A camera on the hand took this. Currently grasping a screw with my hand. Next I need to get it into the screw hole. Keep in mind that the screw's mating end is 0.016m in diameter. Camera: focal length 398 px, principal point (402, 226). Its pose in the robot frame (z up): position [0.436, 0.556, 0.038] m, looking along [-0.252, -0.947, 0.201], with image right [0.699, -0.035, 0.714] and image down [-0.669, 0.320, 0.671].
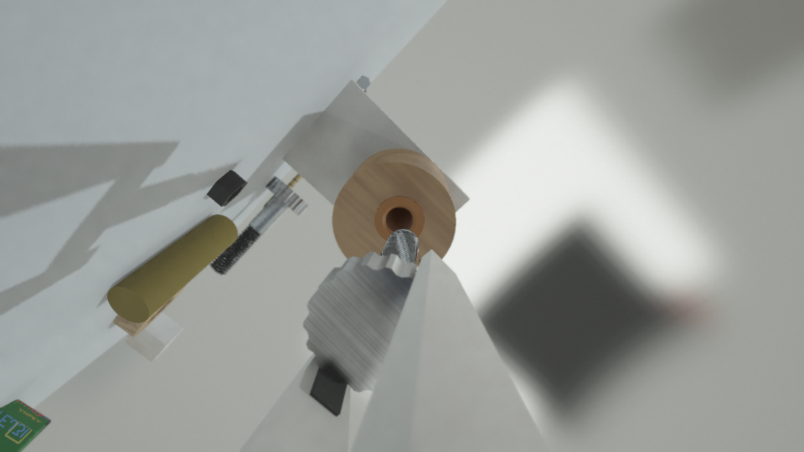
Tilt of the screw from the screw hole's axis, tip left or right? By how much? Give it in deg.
4° right

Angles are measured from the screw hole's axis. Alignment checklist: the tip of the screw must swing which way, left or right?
left

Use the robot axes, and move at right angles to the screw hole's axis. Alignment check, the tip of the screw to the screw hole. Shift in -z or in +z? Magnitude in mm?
0 mm

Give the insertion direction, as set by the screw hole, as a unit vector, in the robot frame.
[0.00, -1.00, 0.00]

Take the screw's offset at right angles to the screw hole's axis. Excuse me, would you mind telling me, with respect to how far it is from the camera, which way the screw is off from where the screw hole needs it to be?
Too near the camera

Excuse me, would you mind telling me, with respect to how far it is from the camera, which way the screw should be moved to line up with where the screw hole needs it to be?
Farther from the camera

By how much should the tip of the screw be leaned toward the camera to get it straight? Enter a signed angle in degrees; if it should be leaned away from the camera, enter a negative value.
6°

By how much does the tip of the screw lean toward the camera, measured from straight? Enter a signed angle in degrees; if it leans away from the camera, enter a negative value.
-6°
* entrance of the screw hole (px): (399, 221)
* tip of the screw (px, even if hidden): (403, 244)
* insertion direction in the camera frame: [0.03, -0.32, 0.95]
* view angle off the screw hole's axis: 18°
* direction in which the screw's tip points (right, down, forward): [0.10, -0.22, 0.97]
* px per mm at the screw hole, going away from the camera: 1.5
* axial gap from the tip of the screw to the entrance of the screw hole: 49 mm
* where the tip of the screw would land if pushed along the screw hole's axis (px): (405, 215)
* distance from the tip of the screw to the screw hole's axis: 6 mm
